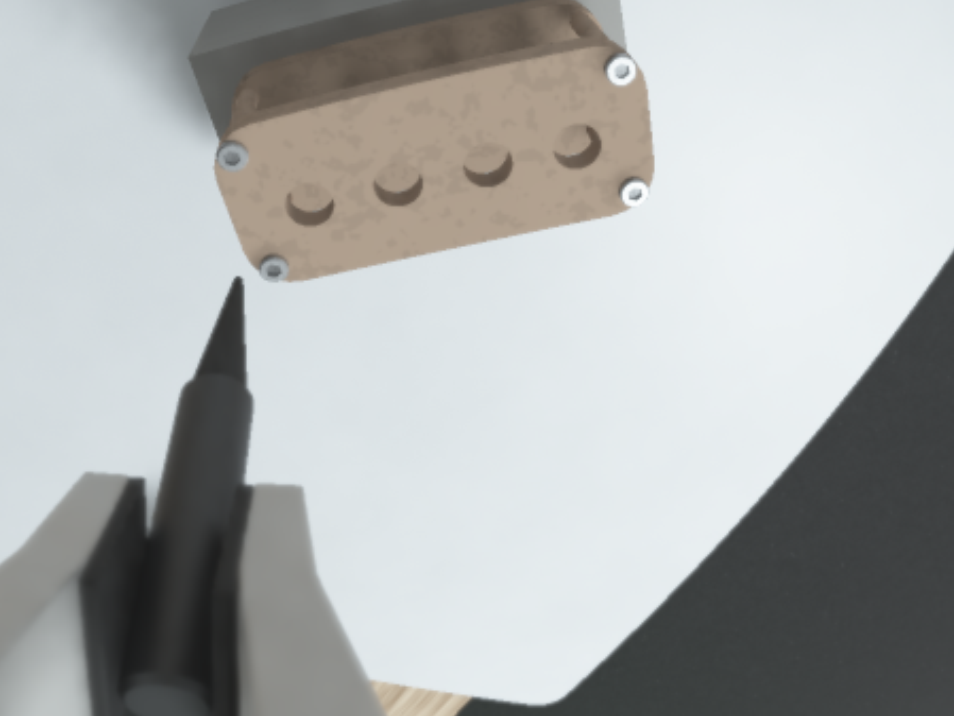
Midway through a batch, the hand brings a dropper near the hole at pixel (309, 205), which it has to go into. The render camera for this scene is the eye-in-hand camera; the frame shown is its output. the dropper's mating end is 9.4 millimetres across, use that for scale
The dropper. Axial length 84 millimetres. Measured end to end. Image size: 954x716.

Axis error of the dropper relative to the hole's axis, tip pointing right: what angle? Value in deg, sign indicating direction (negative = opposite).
0

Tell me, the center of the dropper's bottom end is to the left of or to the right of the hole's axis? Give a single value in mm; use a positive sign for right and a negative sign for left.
-12

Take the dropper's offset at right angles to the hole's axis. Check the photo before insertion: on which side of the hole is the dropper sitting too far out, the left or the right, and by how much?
The left, 12 mm

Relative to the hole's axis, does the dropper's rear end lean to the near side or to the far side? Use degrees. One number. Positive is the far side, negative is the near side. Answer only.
0
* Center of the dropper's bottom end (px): (238, 280)
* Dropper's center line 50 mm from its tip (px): (202, 483)
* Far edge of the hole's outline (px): (306, 226)
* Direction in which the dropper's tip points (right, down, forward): [0.05, -0.62, 0.78]
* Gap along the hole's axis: 32 mm
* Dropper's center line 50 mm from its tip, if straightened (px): (202, 483)
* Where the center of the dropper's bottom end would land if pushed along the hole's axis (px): (254, 197)
